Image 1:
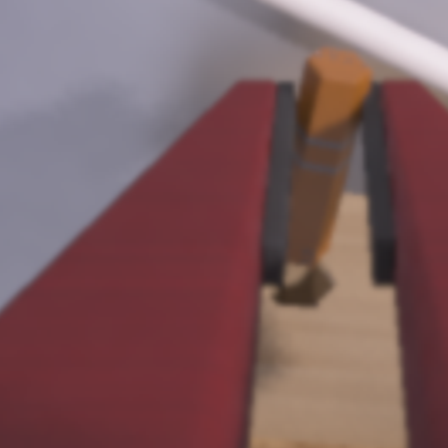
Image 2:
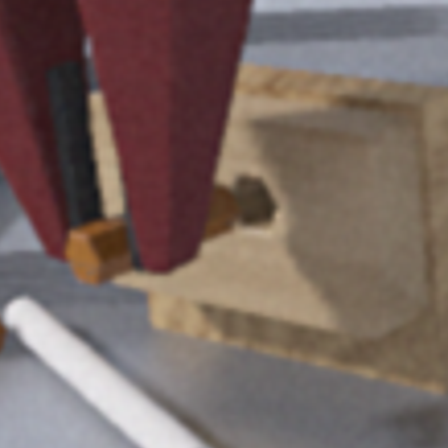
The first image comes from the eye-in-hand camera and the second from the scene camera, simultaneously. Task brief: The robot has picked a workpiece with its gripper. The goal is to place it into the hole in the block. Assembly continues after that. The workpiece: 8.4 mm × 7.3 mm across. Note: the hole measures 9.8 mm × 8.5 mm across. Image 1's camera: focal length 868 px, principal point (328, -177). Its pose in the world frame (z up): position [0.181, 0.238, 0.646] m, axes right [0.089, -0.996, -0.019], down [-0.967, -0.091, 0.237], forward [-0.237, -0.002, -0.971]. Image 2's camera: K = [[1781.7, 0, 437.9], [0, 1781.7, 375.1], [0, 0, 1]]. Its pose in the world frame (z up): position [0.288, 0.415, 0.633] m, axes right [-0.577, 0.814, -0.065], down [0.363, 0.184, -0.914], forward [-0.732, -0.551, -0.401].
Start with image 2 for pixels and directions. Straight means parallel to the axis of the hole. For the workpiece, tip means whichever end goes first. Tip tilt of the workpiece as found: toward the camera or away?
As found, the tip is tilted 6.4° toward the camera.

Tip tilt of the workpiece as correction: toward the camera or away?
As correction, the tip should be tilted 6.4° away from the camera.

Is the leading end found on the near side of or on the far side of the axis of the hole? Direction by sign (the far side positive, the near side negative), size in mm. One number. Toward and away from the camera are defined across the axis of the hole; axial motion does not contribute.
-1.4

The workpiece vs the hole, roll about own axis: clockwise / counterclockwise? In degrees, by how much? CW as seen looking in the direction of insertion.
1.1° counterclockwise
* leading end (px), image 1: (296, 246)
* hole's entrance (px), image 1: (297, 279)
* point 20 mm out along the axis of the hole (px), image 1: (309, 148)
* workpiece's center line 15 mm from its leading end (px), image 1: (320, 146)
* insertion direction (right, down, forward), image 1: [-0.09, 0.97, 0.24]
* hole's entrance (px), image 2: (252, 204)
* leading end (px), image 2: (223, 205)
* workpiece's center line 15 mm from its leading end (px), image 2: (146, 234)
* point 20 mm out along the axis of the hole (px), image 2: (162, 245)
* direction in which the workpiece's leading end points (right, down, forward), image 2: [0.67, -0.35, 0.66]
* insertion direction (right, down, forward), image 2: [0.58, -0.36, 0.73]
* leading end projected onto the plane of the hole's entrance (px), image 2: (253, 191)
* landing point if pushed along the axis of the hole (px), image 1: (292, 291)
